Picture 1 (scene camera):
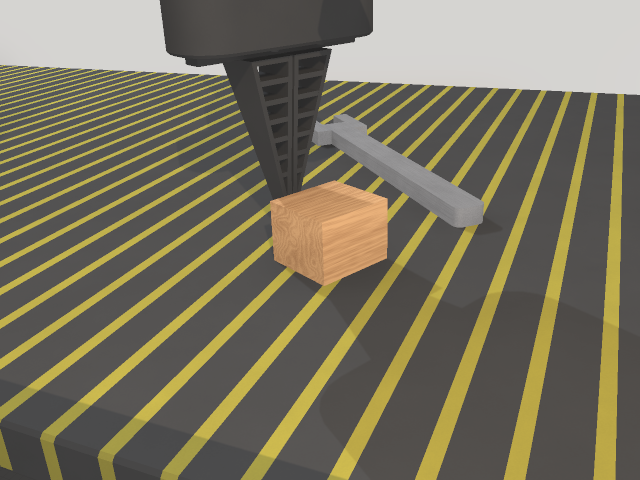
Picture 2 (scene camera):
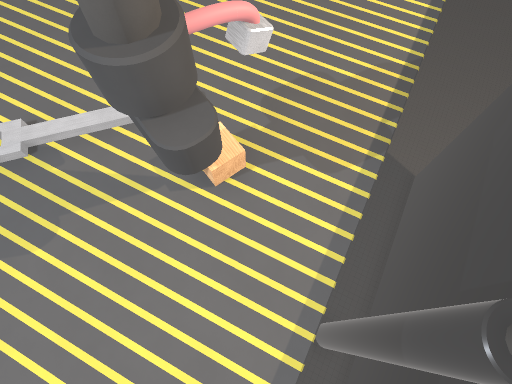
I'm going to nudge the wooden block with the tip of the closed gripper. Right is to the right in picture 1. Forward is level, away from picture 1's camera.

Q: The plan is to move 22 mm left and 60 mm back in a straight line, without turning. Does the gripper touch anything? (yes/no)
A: yes
